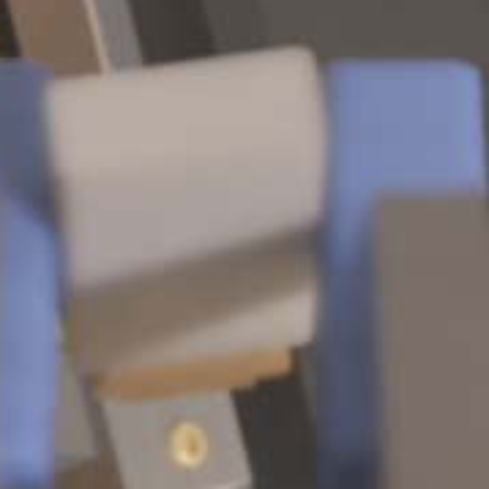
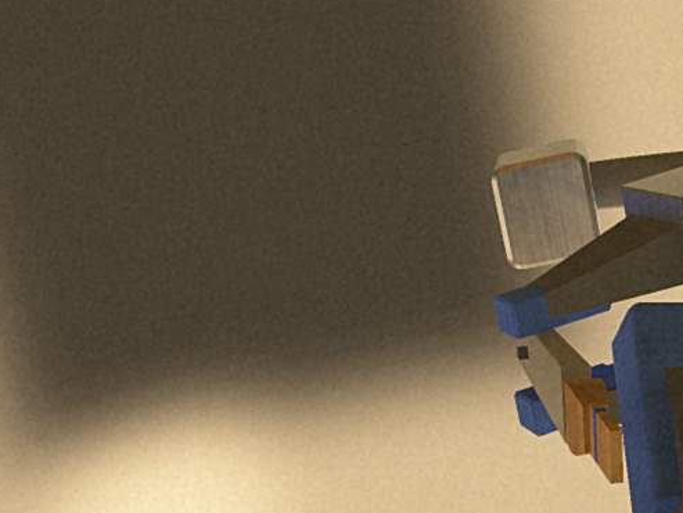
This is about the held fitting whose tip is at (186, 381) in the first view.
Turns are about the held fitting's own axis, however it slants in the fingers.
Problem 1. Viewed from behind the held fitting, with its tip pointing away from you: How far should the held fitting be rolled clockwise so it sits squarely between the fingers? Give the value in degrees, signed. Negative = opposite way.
+8
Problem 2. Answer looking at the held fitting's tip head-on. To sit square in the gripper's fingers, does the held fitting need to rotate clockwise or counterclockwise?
counterclockwise
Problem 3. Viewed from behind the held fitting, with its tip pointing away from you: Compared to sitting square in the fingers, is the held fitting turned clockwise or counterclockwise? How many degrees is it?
8° counterclockwise
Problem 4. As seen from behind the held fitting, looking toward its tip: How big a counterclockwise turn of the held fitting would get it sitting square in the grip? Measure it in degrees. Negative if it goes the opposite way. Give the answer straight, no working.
-8
